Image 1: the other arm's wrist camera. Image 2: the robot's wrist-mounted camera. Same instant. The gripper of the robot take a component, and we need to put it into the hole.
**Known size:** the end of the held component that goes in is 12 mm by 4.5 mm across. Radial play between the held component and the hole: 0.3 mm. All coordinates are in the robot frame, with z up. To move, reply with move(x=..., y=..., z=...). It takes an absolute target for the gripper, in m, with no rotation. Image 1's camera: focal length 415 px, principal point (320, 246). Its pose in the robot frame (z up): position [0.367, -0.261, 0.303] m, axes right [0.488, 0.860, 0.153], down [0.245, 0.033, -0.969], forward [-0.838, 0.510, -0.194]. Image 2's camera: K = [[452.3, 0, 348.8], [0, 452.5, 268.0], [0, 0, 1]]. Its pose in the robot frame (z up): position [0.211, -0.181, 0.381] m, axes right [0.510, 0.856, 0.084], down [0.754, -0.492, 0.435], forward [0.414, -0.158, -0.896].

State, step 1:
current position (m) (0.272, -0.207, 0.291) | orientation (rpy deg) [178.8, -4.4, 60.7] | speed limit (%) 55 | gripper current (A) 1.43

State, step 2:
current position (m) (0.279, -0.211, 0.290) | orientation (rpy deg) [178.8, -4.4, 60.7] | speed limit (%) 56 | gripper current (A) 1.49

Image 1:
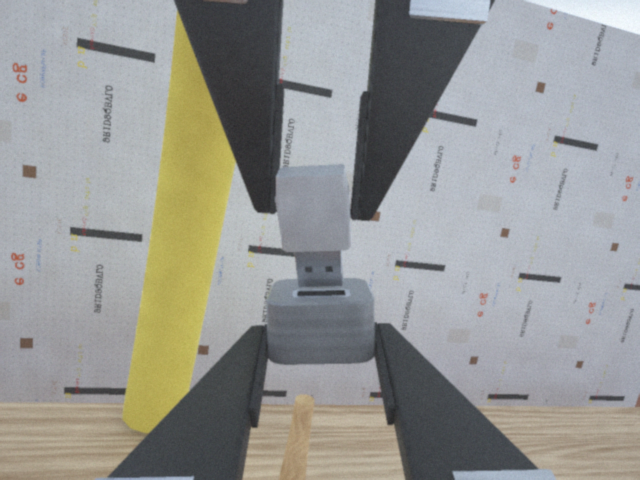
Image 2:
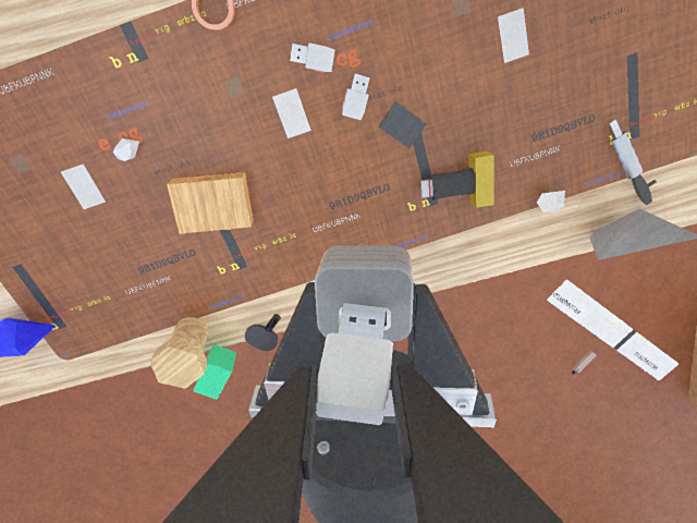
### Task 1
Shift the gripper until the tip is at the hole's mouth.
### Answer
move(x=0.283, y=-0.213, z=0.288)
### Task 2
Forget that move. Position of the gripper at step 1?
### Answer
(0.272, -0.207, 0.291)
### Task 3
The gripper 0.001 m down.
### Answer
move(x=0.279, y=-0.211, z=0.289)
